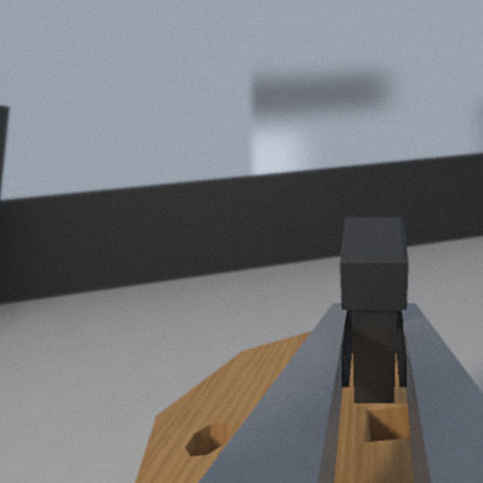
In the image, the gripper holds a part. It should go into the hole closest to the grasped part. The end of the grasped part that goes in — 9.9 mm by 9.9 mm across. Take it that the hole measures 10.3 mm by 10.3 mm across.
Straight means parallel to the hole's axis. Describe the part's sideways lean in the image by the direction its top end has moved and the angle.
Right, 4°

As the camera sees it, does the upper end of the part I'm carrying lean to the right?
Yes

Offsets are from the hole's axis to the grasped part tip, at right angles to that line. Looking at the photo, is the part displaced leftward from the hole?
Yes

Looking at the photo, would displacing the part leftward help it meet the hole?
No

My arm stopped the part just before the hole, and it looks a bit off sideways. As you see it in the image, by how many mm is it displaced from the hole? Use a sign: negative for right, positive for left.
+3 mm

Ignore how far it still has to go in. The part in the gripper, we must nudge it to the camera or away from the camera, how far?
To the camera, 1 mm.

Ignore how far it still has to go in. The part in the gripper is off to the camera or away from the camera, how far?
Away from the camera, 1 mm.

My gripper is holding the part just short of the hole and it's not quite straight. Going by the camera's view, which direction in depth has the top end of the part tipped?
Toward the camera

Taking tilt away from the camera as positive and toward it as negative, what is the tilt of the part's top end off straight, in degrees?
-28°
